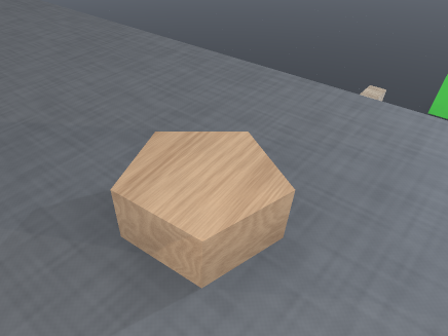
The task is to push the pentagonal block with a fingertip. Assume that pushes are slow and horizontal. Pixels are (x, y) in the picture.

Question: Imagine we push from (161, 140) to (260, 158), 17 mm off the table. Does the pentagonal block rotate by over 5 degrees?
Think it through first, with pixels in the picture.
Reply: In the picture, it goes mostly right.
The center of mass is at (201, 196).
The push's line passes above the center of mass.
Pushing right, above the center of mass, turns it clockwise.
Answer: Yes
